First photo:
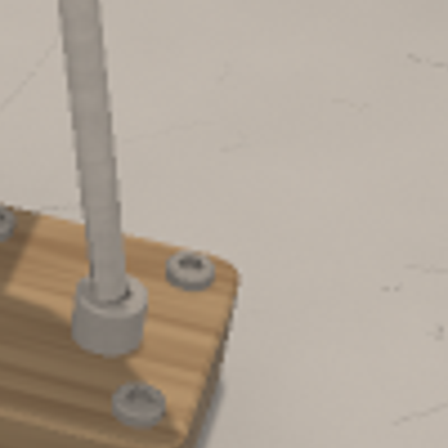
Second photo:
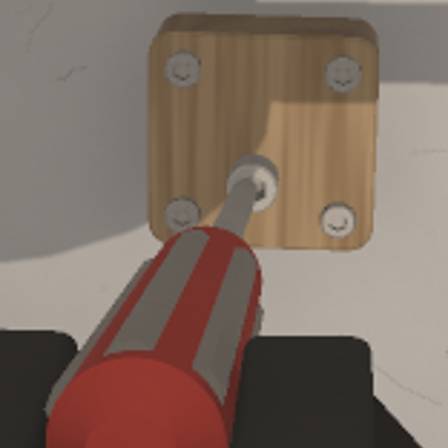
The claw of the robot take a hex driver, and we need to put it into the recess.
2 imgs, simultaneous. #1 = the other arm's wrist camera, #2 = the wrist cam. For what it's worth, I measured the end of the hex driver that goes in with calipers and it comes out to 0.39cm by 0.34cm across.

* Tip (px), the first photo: (110, 292)
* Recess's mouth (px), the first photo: (112, 290)
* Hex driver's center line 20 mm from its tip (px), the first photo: (91, 123)
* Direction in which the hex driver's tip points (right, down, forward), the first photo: [0.14, 0.77, 0.62]
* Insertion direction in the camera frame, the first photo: [-0.06, 0.73, 0.68]
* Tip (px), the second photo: (245, 190)
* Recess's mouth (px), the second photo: (252, 189)
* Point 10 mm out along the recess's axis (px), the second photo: (248, 211)
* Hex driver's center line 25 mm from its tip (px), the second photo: (237, 209)
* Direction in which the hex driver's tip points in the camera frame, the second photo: [-0.03, -0.04, 1.00]
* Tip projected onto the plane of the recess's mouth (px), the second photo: (245, 189)
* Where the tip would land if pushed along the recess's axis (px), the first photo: (109, 295)
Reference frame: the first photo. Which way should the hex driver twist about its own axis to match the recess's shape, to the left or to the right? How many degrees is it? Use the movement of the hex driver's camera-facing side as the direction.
Hard to tell from this view: probably between 20° left and 8° right. I'd look again from closer, or from another side.
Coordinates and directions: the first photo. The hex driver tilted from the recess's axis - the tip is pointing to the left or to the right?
Right
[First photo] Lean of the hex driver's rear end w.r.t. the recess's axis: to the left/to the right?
Left
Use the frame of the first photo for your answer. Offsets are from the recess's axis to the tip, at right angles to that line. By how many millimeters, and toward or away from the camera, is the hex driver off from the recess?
0.9 mm toward the camera.
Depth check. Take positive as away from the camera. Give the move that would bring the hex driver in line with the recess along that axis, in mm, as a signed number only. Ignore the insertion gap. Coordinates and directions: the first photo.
+0.9
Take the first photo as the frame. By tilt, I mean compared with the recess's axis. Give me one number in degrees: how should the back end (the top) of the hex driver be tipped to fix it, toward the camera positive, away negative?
+2°
